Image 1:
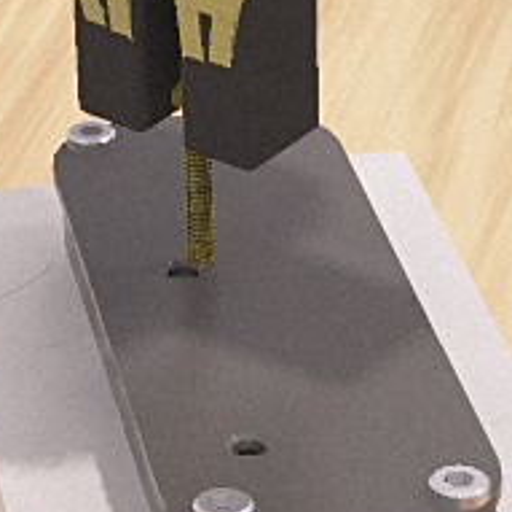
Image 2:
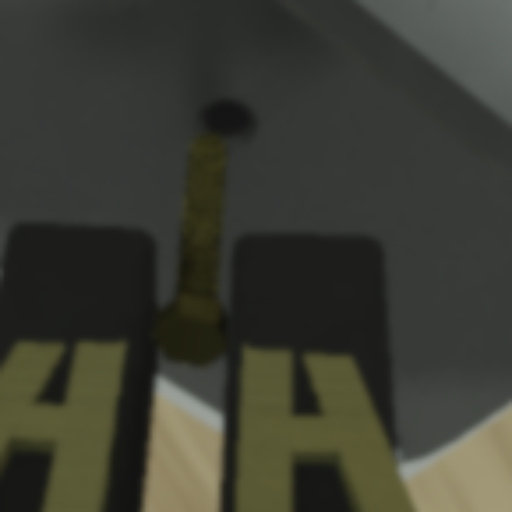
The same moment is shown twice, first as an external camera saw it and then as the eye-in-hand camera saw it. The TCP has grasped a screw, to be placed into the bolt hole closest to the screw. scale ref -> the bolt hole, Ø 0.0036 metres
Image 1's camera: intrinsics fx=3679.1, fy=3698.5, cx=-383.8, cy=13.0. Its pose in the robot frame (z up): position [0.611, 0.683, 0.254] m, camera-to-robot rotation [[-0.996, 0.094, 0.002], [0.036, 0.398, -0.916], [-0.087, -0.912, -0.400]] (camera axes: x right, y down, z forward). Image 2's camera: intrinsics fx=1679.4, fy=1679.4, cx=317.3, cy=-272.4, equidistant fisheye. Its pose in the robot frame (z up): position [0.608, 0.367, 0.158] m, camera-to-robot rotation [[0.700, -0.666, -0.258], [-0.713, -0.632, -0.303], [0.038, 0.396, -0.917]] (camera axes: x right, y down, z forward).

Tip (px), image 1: (201, 261)
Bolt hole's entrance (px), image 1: (182, 269)
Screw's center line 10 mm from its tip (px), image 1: (199, 184)
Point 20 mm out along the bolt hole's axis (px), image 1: (178, 109)
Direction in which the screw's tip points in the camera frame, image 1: [0.10, 0.89, 0.45]
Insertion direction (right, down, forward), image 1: [0.09, 0.91, 0.40]
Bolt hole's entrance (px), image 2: (226, 124)
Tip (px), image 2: (208, 147)
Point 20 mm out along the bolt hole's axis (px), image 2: (224, 303)
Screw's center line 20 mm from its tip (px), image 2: (194, 317)
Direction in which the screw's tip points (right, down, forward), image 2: [-0.01, -0.35, 0.94]
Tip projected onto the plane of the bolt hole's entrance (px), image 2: (208, 142)
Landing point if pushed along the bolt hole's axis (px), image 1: (201, 266)
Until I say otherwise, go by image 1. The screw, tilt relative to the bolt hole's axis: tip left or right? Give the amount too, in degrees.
0°
